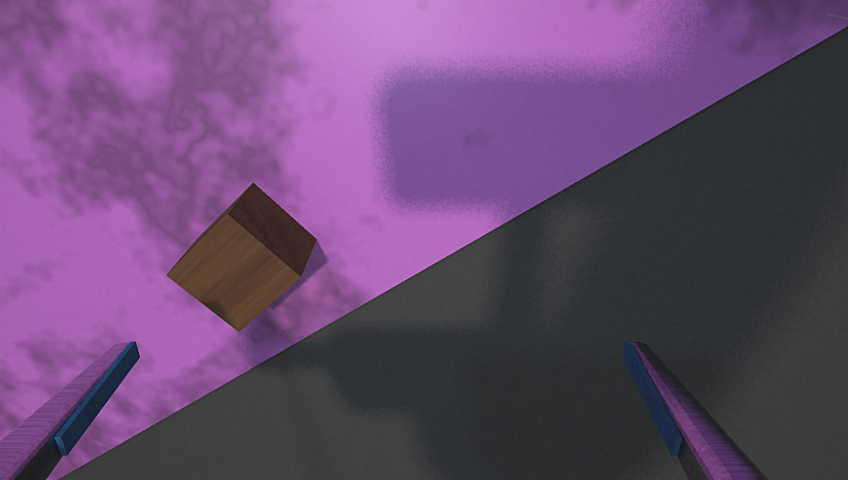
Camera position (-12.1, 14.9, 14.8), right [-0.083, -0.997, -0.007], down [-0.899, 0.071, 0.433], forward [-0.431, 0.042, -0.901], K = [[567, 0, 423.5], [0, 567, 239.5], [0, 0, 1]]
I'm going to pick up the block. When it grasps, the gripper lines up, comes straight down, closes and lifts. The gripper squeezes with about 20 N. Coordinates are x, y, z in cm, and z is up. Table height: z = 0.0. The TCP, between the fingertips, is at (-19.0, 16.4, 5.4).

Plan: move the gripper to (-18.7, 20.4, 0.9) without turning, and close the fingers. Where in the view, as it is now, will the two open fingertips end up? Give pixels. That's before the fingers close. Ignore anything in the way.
(72, 252) and (428, 251)

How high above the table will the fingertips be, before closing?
0.9 cm

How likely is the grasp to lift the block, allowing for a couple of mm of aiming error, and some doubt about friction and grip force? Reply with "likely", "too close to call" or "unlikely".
likely

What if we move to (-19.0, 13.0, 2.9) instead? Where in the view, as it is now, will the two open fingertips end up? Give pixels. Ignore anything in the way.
(326, 276) and (736, 275)

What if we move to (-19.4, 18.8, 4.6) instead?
(56, 349) and (503, 348)
